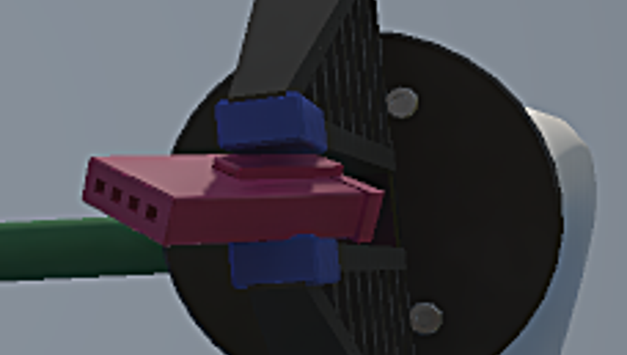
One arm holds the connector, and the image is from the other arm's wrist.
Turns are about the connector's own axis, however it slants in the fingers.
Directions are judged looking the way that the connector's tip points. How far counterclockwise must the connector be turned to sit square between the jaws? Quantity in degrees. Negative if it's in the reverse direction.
-24.8
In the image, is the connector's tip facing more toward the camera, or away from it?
Toward
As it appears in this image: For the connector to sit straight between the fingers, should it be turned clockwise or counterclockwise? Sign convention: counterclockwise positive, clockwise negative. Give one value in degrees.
24.8
